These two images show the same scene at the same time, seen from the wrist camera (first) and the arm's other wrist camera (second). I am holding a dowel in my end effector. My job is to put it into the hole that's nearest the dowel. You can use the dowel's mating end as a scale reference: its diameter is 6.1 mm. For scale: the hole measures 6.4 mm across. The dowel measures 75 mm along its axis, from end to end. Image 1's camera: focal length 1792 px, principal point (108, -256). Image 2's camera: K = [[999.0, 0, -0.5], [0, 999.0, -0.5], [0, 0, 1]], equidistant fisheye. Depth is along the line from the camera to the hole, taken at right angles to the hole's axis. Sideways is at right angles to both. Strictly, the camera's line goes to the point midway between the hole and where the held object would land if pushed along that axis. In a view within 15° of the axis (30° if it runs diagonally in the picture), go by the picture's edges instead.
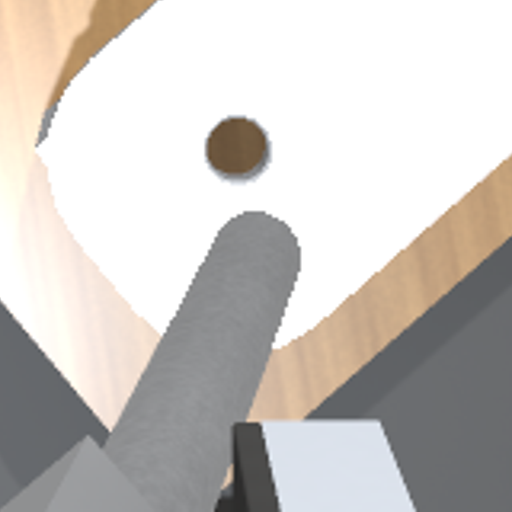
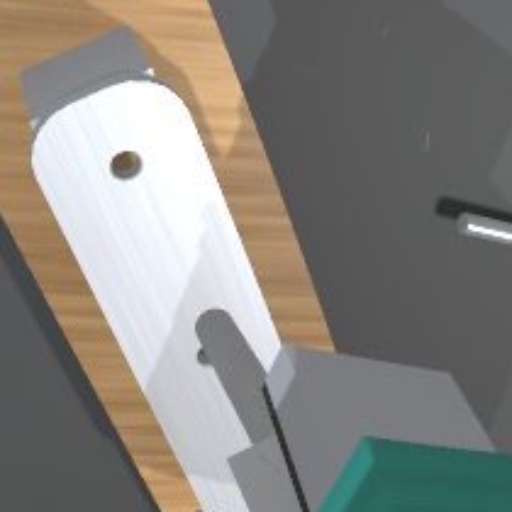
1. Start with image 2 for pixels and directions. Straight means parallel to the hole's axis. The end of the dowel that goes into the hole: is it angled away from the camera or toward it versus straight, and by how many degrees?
Away from the camera, 15°
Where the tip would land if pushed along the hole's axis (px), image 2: (142, 155)
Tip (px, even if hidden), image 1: (258, 253)
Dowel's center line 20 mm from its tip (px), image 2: (242, 375)
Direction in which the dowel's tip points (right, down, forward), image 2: [0.01, -0.03, 1.00]
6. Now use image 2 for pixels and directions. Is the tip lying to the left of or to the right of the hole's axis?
Right
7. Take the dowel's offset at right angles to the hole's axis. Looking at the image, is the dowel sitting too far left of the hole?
No
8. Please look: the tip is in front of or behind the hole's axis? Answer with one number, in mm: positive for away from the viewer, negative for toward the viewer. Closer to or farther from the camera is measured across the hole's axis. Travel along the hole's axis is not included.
-1.0
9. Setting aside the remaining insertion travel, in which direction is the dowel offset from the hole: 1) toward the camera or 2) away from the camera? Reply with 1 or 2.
1
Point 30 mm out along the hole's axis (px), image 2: (153, 237)
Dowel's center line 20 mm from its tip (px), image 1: (206, 370)
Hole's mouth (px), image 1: (237, 150)
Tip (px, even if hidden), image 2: (213, 325)
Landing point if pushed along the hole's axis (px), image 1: (205, 124)
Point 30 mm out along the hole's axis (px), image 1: (264, 204)
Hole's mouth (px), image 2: (126, 166)
